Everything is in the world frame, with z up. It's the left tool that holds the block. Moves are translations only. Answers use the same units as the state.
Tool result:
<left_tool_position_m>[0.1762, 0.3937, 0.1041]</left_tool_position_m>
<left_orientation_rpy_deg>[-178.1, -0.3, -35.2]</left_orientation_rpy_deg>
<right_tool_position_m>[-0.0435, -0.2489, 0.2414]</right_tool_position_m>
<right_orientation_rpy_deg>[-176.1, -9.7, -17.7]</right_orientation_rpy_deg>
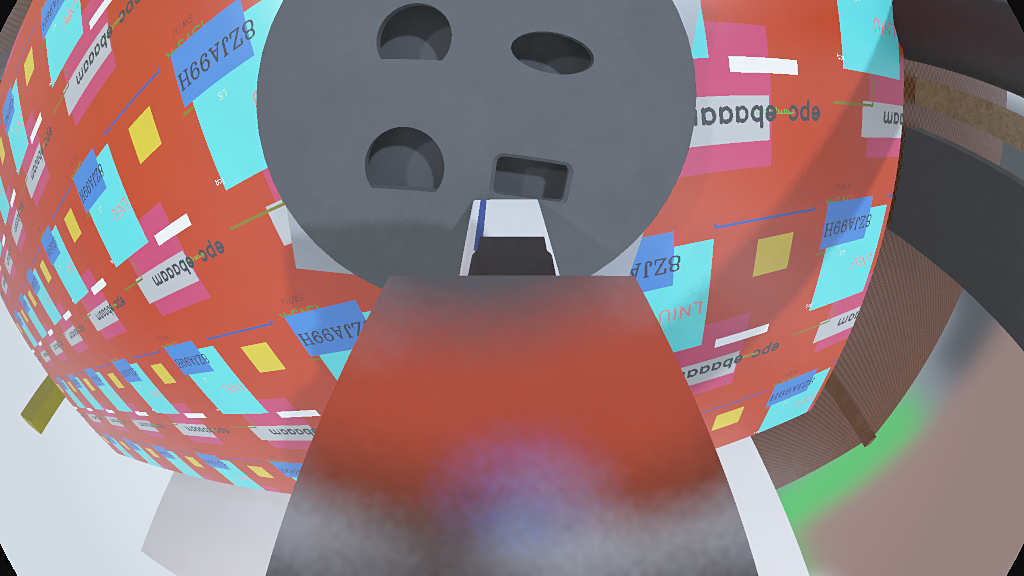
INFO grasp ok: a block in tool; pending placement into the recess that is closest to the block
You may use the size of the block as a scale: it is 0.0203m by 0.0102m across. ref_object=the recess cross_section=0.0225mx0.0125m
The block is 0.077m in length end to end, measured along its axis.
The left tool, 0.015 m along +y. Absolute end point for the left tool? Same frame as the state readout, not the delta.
[0.1762, 0.4087, 0.1041]
